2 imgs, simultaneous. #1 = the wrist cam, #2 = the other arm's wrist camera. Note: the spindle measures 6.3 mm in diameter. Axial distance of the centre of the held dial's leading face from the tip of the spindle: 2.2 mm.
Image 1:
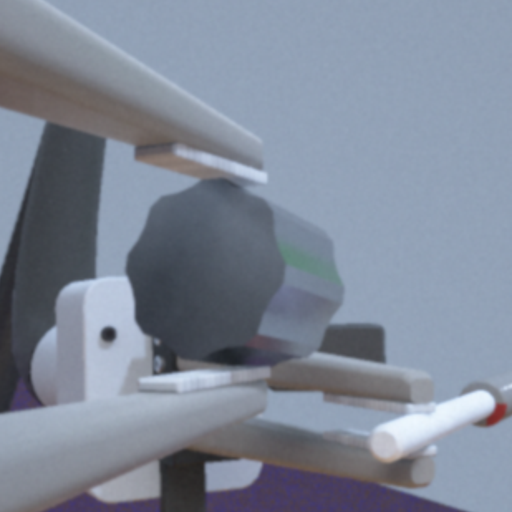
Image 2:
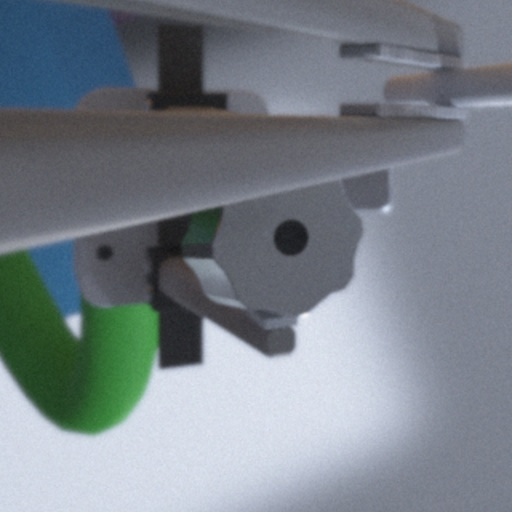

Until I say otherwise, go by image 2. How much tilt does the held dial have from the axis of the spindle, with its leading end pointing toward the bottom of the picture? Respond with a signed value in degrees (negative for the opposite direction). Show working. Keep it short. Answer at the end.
Leading end at (291, 237)
20 mm back along its center line: (258, 238)
If it were straight, that would be at (257, 226)
The difference has a component of 12.6 px toward the bottom of the picture
At about 5.03 px/mm, that's 12.6 / 5.03 = 2.5 mm
Its back end leans asin(2.5 / 20) = 7° that way, so its leading end points toward the top of the picture
Final answer: -7

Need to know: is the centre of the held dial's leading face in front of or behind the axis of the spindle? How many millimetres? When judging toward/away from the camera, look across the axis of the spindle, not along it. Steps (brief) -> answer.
Leading end at (291, 237), spindle at (396, 92)
Gap along the axis ≈ 2.2 mm
Pushed straight on, it lands at (295, 239)
Its miss has a component of 85.0 px toward the viewer
Scale that way ≈ 5.05 px/mm
Offset = 85.0 / 5.05 = 16.8 mm
Final answer: 16.8 mm in front

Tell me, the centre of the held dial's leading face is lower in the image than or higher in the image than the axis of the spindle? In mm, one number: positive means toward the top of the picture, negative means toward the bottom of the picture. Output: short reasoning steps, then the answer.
Leading end at (291, 237), spindle at (396, 92)
Gap along the axis ≈ 2.2 mm
Pushed straight on, it lands at (295, 239)
Its miss has a component of 155.2 px toward the bottom of the picture
Scale that way ≈ 5.46 px/mm
Offset = 155.2 / 5.46 = 28.4 mm
Final answer: -28.4

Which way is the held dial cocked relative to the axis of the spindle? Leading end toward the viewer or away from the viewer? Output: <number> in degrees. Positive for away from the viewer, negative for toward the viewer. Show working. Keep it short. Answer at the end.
Leading end at (291, 237)
20 mm back along its center line: (258, 238)
If it were straight, that would be at (257, 226)
The difference has a component of 1.8 px away from the viewer
At about 4.87 px/mm, that's 1.8 / 4.87 = 0.4 mm
Its back end leans asin(0.4 / 20) = 1° that way, so its leading end points toward the viewer
Final answer: -1
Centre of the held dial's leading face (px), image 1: (269, 290)
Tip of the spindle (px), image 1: (384, 444)
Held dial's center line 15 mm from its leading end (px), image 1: (228, 276)
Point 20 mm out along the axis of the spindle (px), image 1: (338, 463)
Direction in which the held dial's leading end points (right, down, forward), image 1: [0.47, 0.11, 0.87]
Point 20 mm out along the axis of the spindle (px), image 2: (353, 96)
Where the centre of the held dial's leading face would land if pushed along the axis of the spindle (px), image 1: (275, 290)

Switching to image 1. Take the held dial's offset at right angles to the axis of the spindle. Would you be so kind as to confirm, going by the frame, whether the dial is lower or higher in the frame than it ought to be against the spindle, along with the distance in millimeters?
Higher, 29.0 mm
